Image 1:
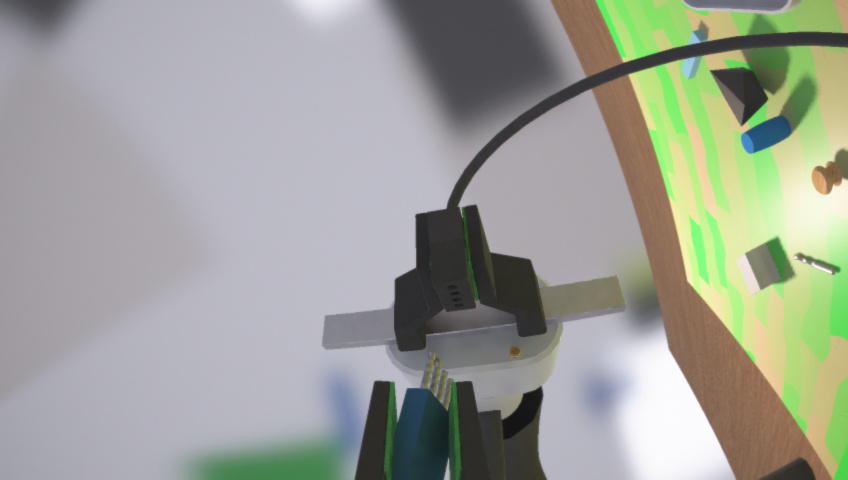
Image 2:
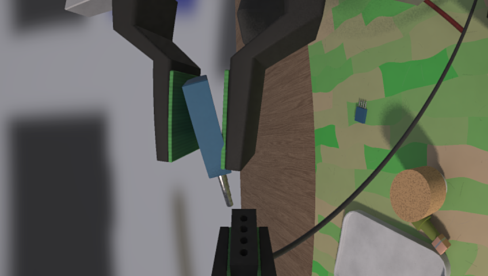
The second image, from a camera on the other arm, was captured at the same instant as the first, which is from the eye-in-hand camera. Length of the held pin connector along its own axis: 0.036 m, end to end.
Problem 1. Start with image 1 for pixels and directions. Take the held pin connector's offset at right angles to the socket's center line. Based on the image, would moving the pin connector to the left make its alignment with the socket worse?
Yes
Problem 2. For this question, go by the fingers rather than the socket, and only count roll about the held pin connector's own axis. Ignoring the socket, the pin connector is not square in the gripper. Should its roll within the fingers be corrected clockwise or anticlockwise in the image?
Clockwise
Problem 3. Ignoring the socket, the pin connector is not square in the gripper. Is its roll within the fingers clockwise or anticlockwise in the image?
Anticlockwise
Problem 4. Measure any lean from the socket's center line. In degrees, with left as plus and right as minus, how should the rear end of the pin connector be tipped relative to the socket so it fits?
-14°
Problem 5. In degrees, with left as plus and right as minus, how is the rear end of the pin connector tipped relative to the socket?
+14°
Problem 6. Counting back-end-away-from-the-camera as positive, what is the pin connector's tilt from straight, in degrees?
-15 degrees
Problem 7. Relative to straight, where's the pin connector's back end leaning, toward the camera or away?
It's leaning toward the camera.
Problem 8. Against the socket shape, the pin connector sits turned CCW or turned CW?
CCW
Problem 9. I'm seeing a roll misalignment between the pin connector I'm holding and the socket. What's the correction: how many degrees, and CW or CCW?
12° CW
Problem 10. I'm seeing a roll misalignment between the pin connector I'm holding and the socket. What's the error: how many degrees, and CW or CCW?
12° CCW
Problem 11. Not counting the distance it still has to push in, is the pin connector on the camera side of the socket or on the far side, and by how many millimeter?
On the camera side, 2.6 mm.
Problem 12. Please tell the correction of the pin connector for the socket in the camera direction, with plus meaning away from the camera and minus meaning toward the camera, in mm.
+2.6 mm
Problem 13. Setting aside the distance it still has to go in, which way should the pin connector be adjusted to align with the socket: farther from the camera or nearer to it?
Farther
